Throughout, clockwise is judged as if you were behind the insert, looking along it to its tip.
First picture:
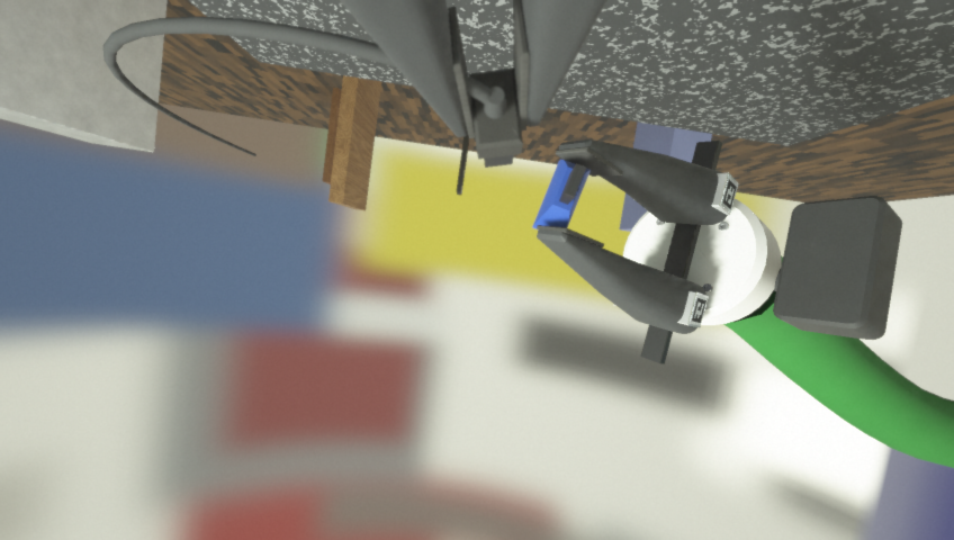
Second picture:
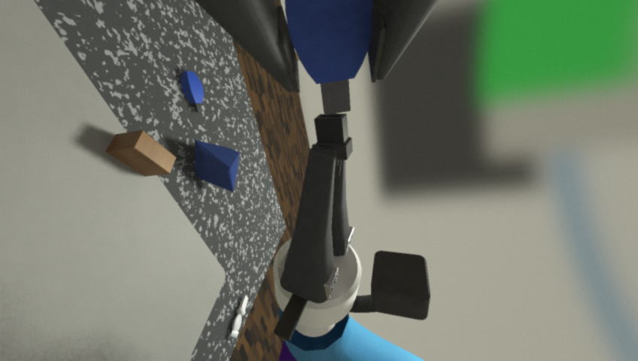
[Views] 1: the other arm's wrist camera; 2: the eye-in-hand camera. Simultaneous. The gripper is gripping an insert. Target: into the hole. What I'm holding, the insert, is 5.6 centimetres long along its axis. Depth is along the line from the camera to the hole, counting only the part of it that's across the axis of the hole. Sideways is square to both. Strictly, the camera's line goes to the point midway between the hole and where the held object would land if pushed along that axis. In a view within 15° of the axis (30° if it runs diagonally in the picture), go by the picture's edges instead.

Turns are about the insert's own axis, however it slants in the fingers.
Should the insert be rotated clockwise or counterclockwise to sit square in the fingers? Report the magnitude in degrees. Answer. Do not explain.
clockwise, 7.5°
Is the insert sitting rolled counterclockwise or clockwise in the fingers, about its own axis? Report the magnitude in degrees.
counterclockwise, 7.5°
